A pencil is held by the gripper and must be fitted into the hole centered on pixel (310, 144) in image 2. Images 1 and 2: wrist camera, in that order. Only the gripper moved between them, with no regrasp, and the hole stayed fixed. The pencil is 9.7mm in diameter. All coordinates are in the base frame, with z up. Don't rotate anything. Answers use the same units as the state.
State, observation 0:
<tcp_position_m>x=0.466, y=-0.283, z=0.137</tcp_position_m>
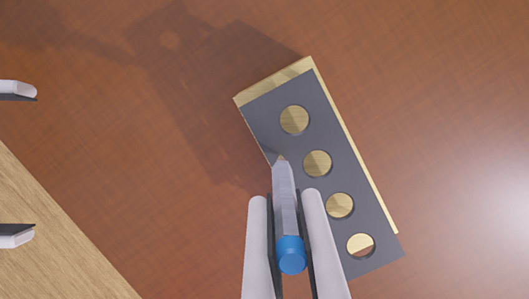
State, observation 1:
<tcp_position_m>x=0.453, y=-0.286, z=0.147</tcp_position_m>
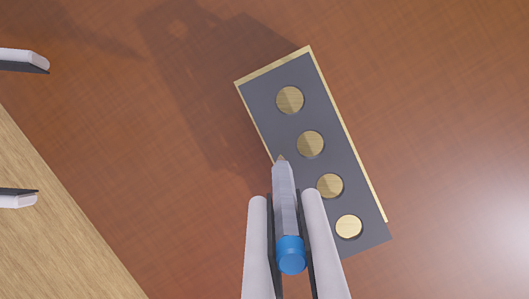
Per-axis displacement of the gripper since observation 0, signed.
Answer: x=-0.013, y=-0.003, z=0.010
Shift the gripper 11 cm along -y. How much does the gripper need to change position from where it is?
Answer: x=0.000, y=-0.110, z=0.000
